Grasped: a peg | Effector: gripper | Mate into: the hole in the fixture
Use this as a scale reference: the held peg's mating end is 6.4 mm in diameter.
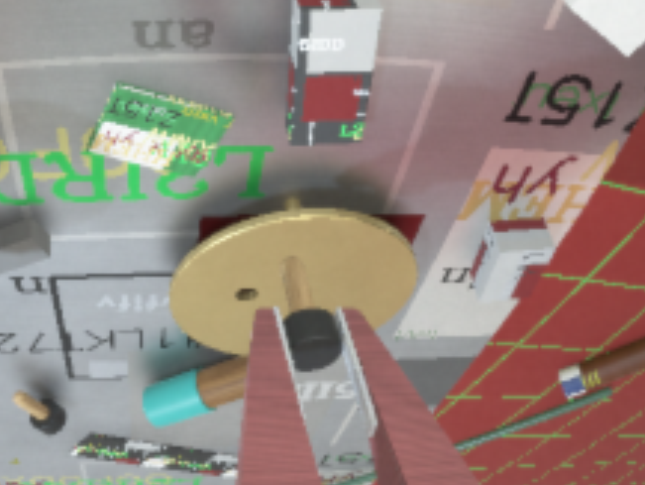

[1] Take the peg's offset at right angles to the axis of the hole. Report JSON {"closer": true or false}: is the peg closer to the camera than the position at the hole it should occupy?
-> {"closer": true}

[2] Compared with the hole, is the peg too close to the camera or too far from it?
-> Too close

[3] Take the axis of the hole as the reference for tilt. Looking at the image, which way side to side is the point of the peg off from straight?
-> Left

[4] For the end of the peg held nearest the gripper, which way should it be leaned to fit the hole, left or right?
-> left

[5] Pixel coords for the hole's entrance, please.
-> [246, 294]

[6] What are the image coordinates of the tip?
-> [289, 259]

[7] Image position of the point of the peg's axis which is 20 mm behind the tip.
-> [305, 320]

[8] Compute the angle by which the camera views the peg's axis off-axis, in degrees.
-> 50

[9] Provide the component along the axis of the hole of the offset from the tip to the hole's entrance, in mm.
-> 17.7

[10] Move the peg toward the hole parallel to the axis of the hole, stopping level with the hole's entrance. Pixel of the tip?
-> [280, 206]
